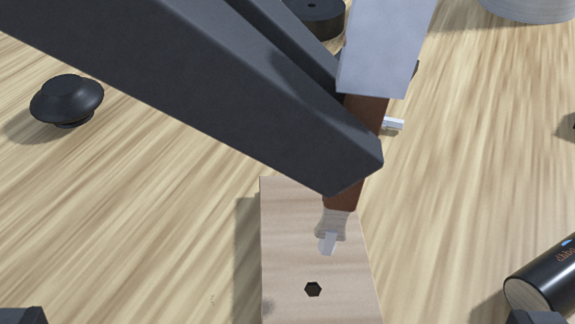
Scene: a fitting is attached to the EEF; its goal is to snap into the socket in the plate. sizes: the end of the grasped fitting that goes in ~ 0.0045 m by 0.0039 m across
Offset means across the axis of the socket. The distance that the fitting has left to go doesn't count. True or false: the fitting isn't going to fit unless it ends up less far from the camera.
True
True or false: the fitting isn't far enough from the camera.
False
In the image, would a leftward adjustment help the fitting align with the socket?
Yes
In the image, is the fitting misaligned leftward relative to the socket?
No
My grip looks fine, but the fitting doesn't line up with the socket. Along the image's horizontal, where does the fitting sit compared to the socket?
To the right of it.
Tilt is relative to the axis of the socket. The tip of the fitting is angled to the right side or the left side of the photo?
It is angled to the left side.
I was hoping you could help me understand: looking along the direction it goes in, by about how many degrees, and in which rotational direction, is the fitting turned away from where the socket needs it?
7° clockwise
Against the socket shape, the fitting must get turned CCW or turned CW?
CCW
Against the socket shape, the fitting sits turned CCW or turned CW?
CW
